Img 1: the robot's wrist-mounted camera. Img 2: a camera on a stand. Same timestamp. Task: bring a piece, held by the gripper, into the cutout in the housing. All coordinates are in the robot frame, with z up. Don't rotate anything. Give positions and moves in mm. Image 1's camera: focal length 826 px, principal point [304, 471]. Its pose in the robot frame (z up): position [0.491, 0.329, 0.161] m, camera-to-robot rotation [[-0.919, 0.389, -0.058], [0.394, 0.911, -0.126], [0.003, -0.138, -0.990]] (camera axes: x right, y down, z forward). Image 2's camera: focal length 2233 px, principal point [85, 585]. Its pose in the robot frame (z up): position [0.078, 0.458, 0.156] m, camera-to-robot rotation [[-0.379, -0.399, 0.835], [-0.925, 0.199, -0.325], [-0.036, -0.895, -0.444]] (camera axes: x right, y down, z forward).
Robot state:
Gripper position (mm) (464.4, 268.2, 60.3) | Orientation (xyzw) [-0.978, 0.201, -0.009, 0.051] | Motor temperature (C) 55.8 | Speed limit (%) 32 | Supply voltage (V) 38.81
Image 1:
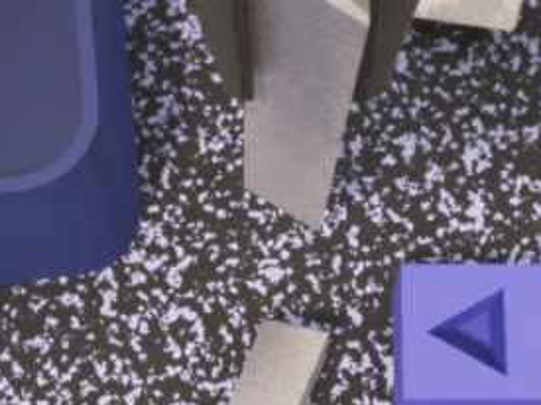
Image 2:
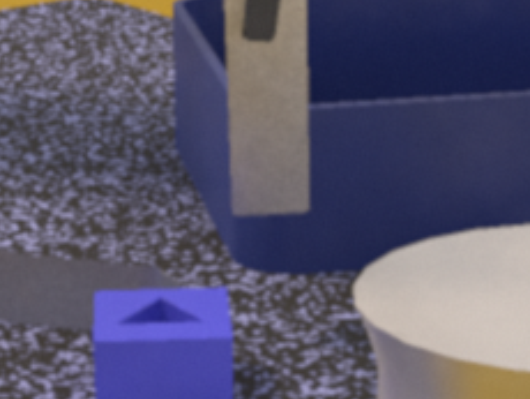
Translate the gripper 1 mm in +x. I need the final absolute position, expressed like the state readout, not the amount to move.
(465.4, 268.2, 60.3)
